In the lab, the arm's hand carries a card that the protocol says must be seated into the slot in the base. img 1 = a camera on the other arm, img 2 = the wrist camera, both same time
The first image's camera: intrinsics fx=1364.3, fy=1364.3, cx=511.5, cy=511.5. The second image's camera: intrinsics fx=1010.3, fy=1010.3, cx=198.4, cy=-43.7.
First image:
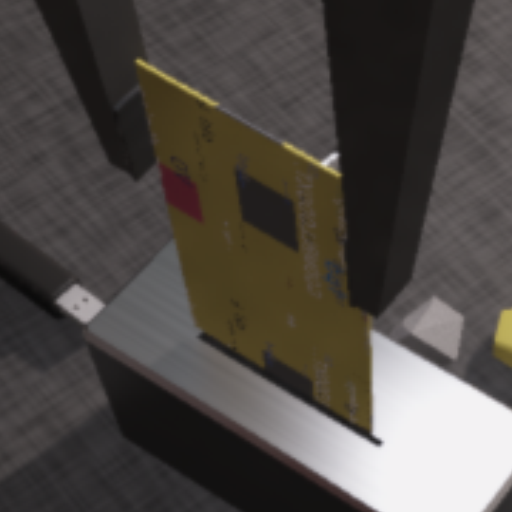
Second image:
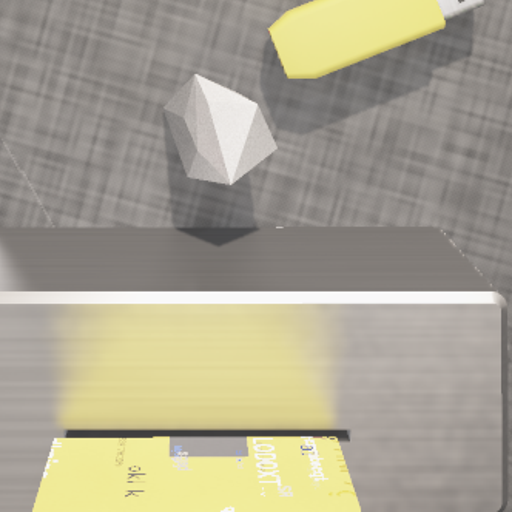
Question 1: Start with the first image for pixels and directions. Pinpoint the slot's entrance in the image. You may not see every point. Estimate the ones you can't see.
(289, 388)
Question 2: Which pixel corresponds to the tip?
(282, 377)
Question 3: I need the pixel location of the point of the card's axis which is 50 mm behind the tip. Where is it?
(265, 246)
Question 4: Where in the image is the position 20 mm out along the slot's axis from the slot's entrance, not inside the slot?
(281, 342)
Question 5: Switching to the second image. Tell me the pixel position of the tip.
(195, 439)
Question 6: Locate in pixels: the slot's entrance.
(207, 435)
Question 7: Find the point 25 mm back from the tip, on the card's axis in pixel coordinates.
(196, 506)
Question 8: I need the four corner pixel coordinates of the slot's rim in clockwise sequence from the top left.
(63, 429), (350, 429), (350, 442), (63, 442)
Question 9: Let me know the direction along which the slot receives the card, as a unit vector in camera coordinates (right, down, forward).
[0.00, 0.01, 1.00]
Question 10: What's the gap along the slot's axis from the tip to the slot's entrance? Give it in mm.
2 mm
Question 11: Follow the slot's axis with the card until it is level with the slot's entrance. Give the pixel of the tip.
(195, 433)
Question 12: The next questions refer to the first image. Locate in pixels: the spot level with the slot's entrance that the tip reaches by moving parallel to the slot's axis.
(283, 383)
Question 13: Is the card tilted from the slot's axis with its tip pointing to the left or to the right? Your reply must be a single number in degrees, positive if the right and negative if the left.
-1.2
